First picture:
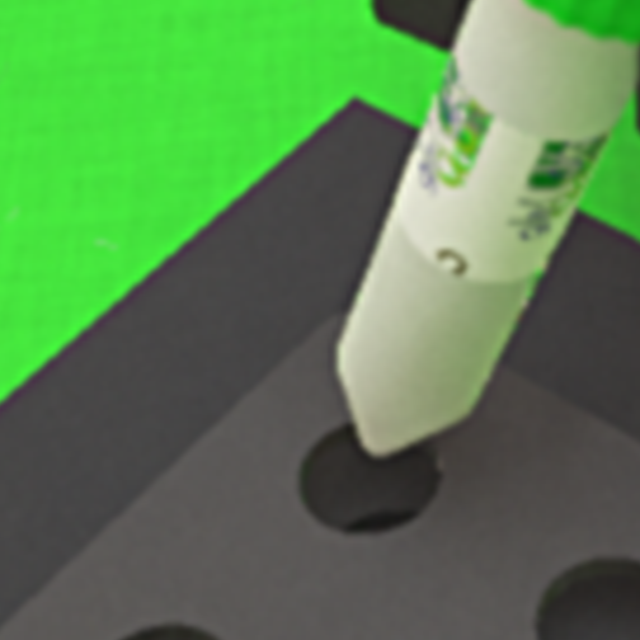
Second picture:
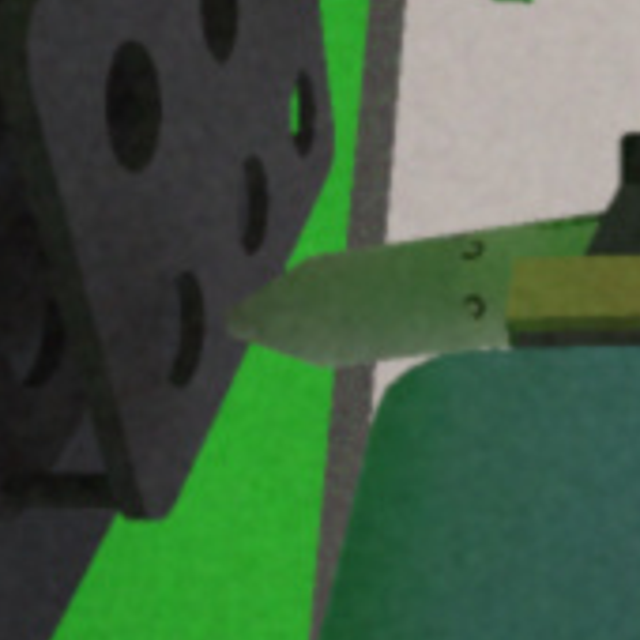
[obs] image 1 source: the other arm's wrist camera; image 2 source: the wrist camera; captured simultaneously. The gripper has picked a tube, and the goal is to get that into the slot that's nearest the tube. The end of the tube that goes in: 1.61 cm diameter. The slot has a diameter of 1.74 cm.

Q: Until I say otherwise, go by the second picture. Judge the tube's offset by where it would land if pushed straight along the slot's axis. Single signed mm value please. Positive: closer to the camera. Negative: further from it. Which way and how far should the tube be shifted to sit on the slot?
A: -1.8
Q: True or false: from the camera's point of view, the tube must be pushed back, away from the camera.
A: True
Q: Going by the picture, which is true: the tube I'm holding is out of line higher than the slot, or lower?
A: higher
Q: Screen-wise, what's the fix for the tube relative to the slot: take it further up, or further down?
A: Take it further down on the screen.
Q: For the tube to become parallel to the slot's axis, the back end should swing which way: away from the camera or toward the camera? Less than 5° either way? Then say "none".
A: away
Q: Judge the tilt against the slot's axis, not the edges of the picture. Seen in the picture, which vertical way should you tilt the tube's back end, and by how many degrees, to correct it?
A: Down, 7°
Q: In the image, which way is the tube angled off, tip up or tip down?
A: Tip down
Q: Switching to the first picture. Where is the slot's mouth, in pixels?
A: [370, 475]
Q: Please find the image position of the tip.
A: [378, 440]
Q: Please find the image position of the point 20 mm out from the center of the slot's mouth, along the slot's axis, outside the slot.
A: [346, 370]
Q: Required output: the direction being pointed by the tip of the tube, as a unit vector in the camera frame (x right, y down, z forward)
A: [-0.36, 0.55, 0.75]
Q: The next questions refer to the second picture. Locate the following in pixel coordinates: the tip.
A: [234, 322]
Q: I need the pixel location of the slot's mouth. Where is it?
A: [183, 329]
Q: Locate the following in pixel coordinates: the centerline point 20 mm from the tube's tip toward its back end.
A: [356, 306]
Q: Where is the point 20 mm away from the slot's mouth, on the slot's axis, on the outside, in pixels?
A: [324, 331]
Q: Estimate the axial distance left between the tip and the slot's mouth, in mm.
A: 7.7 mm
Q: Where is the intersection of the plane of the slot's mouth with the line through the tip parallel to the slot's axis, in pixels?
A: [179, 322]
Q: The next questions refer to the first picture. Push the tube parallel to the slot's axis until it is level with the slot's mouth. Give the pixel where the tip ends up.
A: [386, 478]
